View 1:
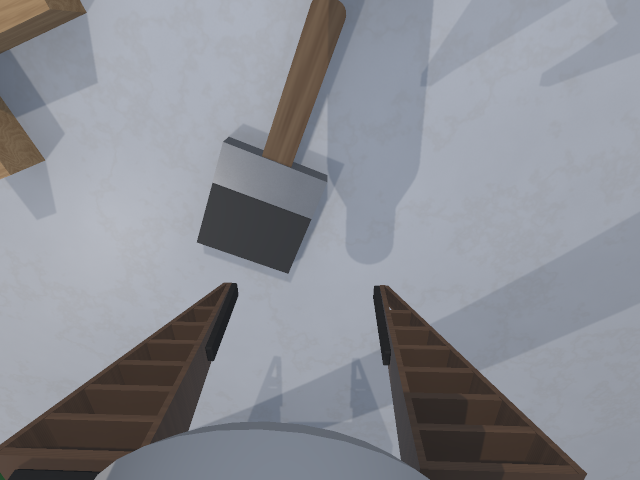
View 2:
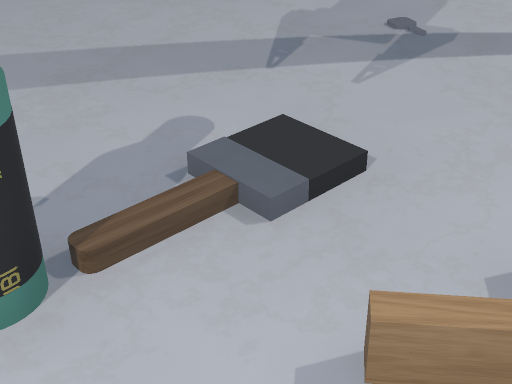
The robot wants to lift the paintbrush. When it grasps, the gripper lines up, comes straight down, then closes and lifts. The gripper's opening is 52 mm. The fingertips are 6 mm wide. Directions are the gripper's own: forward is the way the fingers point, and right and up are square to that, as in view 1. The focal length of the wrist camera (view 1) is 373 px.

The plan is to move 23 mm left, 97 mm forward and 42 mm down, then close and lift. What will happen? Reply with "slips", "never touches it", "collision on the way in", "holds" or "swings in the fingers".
collision on the way in
